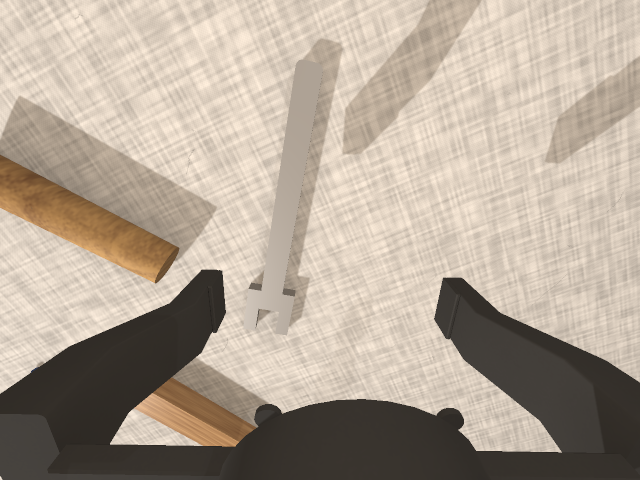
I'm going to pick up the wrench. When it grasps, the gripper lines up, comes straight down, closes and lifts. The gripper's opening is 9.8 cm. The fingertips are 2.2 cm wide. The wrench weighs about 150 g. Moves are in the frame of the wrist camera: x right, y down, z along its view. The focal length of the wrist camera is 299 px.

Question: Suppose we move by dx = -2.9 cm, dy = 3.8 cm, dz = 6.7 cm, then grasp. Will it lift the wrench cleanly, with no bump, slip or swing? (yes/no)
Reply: yes

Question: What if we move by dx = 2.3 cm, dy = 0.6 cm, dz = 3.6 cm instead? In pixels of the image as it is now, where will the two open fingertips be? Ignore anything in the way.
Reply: (284, 291) and (453, 296)

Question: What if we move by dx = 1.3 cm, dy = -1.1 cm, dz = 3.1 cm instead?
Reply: (266, 262) and (439, 268)

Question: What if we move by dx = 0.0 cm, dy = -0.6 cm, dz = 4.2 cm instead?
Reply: (247, 269) and (410, 274)

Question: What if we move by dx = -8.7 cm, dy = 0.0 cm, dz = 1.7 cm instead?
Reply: (64, 286) and (257, 292)

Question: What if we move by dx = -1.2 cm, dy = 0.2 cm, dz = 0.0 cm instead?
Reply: (197, 296) and (411, 303)

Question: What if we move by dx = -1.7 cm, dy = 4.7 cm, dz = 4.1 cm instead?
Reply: (217, 359) and (382, 364)

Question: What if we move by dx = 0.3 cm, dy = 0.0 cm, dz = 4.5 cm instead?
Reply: (253, 279) and (414, 284)
